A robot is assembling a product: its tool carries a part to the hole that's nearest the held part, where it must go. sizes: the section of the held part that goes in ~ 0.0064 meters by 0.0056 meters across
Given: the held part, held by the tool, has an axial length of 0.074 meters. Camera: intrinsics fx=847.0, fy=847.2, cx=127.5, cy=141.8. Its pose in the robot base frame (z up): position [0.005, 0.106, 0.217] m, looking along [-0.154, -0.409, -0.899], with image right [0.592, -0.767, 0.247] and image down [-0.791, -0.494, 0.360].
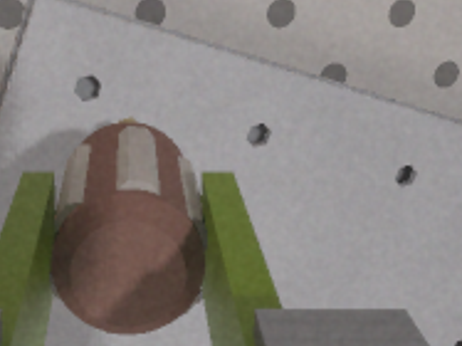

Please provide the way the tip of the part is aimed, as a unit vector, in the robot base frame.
[0.08, -0.25, -0.97]
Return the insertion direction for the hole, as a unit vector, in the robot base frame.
[0.00, 0.00, -1.00]
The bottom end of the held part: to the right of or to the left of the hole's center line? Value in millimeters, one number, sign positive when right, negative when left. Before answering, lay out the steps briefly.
Tip at [128, 129], hole at [87, 88]
Gap along the axis ≈ 21.3 mm
Pushed straight in, it lands at [106, 100]
Its miss has a component of 18.8 px right
Scale that way ≈ 3.96 px/mm
Offset = 18.8 / 3.96 = 4.7 mm
Answer: 4.7
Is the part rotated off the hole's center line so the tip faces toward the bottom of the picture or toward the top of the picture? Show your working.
Tip at [128, 129]
50 mm back along its center line: [128, 212]
If it were straight, that would be at [199, 230]
The difference has a component of 21.7 px toward the top of the picture
At about 5.21 px/mm, that's 21.7 / 5.21 = 4.2 mm
Its back end leans asin(4.2 / 50) = 5° that way, so its tip points toward the bottom of the picture
Answer: Down
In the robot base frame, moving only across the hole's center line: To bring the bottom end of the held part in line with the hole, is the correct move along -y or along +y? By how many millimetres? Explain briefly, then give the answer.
Move right ≈ -4.8 mm, along [0.61, -0.79, 0.00]
Move toward the bottom of the picture ≈ -3.4 mm, along [-0.79, -0.61, 0.00]
y: -4.8 × -0.79 + -3.4 × -0.61 = 5.9 mm
Answer: +y, 5.9 mm
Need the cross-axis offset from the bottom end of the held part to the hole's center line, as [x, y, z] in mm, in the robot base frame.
[-0.2, 5.9, 0.0]
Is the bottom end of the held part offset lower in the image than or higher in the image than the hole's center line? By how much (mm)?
Lower, 3.4 mm
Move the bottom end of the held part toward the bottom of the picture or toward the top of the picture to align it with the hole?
Up
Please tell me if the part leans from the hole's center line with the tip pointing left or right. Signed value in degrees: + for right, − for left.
14
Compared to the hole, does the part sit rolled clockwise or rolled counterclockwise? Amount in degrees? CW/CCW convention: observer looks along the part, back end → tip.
Counterclockwise, 4°
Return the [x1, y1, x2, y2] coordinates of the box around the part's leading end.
[114, 116, 141, 142]
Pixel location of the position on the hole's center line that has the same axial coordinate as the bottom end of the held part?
[107, 117]
